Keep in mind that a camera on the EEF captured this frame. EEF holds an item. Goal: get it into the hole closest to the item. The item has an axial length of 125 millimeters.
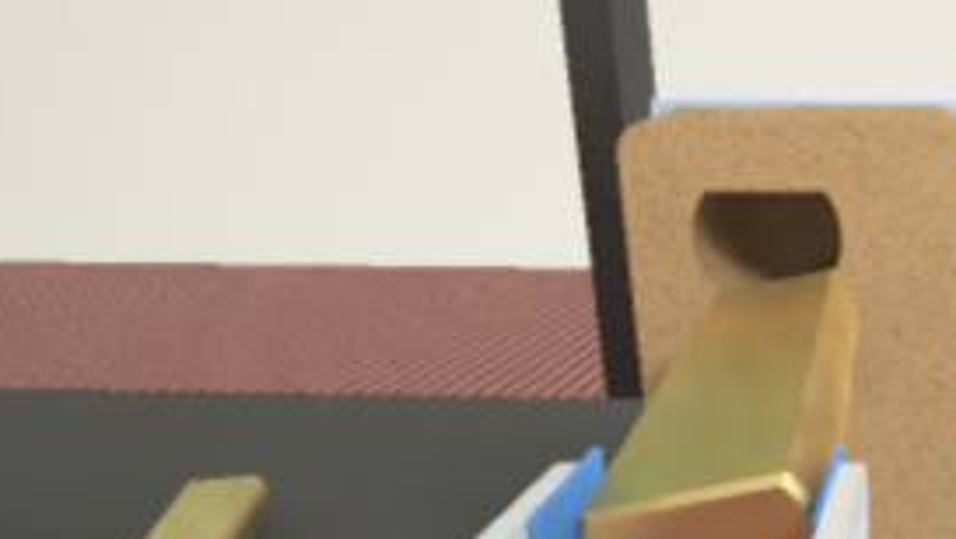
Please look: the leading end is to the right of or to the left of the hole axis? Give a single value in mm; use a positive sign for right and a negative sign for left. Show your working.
Leading end at (785, 319), hole at (767, 238)
Gap along the axis ≈ 27.8 mm
Pushed straight in, it lands at (795, 292)
Its miss has a component of 25.1 px right
Scale that way ≈ 4.18 px/mm
Offset = 25.1 / 4.18 = 6.0 mm
Answer: 6.0

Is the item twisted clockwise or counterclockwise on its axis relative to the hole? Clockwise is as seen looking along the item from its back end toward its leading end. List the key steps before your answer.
Across its leading end, its midline runs from (721, 332) to (850, 306)
Matched to the hole, that would run from (719, 320) to (851, 318)
So it's rolled about 11° counterclockwise
Answer: counterclockwise

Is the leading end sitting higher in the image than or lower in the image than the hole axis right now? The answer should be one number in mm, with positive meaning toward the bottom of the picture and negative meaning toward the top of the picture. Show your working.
Leading end at (785, 319), hole at (767, 238)
Gap along the axis ≈ 27.8 mm
Pushed straight in, it lands at (795, 292)
Its miss has a component of 55.0 px toward the bottom of the picture
Scale that way ≈ 4.16 px/mm
Offset = 55.0 / 4.16 = 13.2 mm
Answer: 13.2

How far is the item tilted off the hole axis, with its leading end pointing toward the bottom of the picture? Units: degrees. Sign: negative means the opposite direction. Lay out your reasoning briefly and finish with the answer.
Leading end at (785, 319)
50 mm back along its center line: (762, 385)
If it were straight, that would be at (760, 382)
The difference has a component of 3.1 px toward the bottom of the picture
At about 5.26 px/mm, that's 3.1 / 5.26 = 0.6 mm
Its back end leans asin(0.6 / 50) = 1° that way, so its leading end points toward the top of the picture
Answer: -1
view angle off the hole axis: 11 deg
